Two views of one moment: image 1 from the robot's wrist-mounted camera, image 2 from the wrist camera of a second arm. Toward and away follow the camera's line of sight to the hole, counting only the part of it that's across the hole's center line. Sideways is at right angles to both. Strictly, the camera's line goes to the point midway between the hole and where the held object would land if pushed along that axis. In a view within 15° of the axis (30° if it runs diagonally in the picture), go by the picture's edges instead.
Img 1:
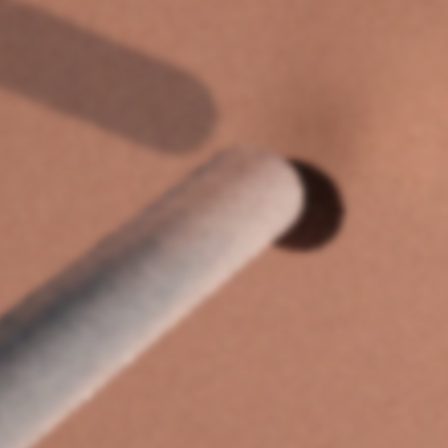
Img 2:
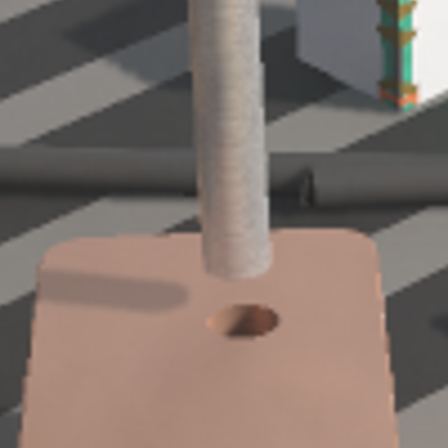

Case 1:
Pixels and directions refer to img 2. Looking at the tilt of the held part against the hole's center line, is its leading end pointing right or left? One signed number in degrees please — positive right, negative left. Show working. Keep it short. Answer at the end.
Leading end at (236, 264)
20 mm back along its center line: (227, 90)
If it were straight, that would be at (227, 90)
The difference has a component of 0.0 px left
At about 9.75 px/mm, that's 0.0 / 9.75 = 0.0 mm
Its back end leans asin(0.0 / 20) = 0° that way
Final answer: 0
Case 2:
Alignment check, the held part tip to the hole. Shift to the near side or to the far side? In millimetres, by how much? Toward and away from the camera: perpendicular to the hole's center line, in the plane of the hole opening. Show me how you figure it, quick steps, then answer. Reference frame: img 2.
Img 2: leading end at (236, 264), hole at (243, 321)
Img 1: leading end at (250, 191), hole at (293, 205)
Let g be the gap along the axis, d the offset away from img 2's camera, and s the offset to the right in img 2
s ≈ -0.4 mm
In img 2 it looks 6.0 mm out along the axis: 0.88 g + 0.47 d = 6.0
In img 1 it looks 1.2 mm out along the axis: 0.62 g - 0.57 d - 0.54 s = 1.2
Solving: g = 4.9 mm, d = 3.6 mm
Final answer: near side, 3.6 mm
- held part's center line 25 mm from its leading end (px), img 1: (15, 379)
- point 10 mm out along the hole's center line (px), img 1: (214, 272)
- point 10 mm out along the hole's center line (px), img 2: (239, 235)
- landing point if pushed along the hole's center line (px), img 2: (239, 305)
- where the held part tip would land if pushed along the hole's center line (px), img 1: (288, 160)
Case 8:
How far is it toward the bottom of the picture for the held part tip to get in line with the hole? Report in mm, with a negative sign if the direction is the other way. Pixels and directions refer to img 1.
2.8
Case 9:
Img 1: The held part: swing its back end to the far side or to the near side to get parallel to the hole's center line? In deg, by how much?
0°
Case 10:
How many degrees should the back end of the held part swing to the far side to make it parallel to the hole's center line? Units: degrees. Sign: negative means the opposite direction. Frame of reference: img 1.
0
